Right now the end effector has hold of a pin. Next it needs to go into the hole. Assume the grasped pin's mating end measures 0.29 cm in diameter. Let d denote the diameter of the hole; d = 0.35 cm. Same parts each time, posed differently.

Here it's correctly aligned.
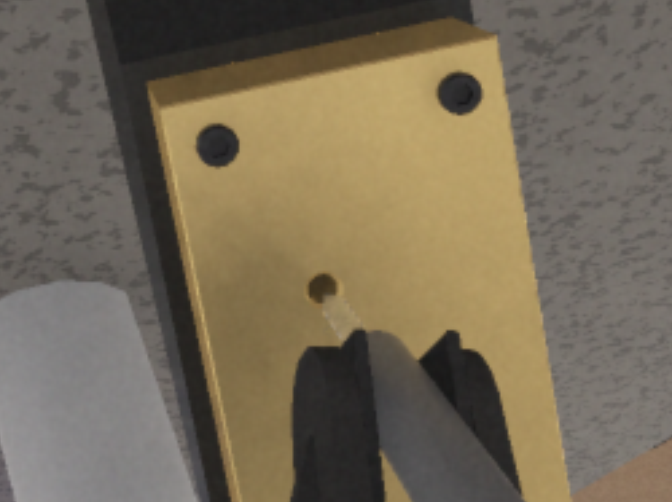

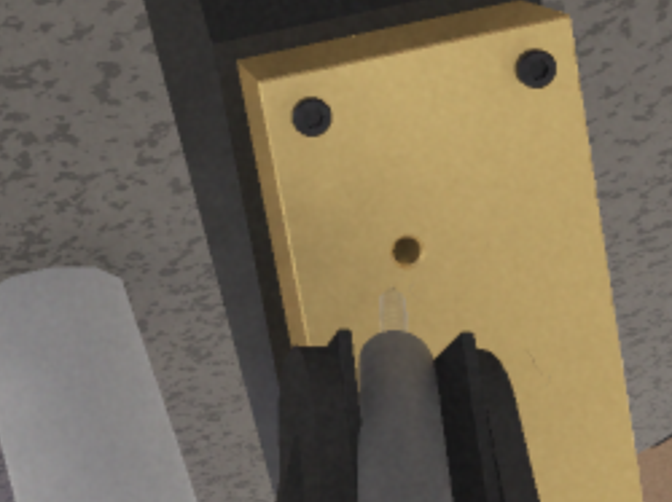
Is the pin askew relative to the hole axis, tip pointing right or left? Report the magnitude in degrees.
Right, 15°
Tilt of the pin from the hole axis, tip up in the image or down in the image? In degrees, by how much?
Up, 3°
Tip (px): (391, 287)
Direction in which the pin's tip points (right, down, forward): [0.20, -0.18, 0.96]
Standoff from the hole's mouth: 0.0122 m
